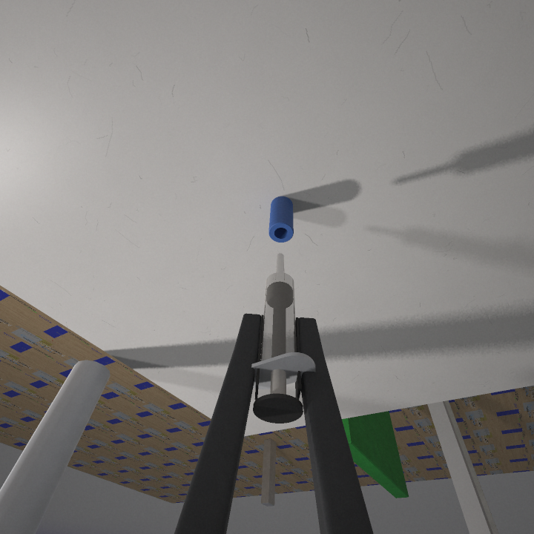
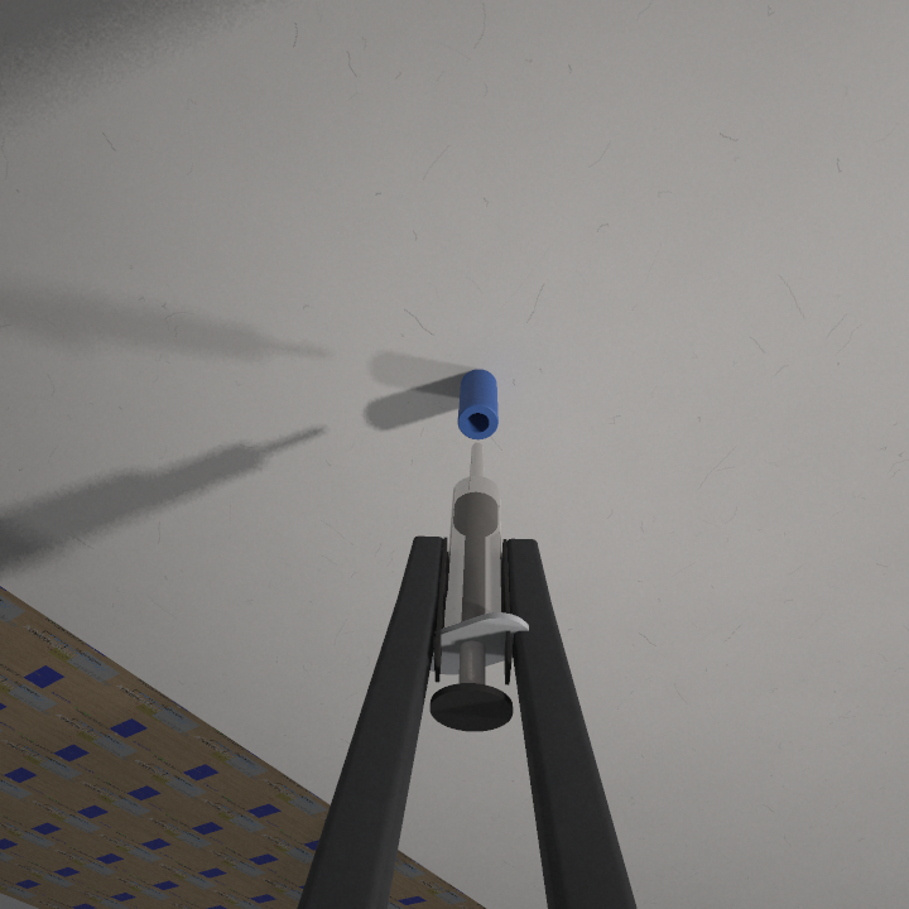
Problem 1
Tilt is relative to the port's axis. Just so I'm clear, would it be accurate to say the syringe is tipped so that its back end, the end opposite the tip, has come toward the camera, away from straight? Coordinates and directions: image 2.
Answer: No
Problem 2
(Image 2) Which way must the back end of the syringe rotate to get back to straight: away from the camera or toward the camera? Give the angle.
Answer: Toward the camera, 5°
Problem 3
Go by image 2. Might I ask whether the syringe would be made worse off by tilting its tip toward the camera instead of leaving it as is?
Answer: Yes
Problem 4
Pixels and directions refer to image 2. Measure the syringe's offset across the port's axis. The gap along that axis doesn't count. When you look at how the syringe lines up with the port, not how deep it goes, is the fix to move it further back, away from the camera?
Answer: Yes
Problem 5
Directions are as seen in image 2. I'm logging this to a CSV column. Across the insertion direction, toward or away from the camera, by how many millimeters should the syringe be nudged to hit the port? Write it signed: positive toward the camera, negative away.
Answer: -1.7
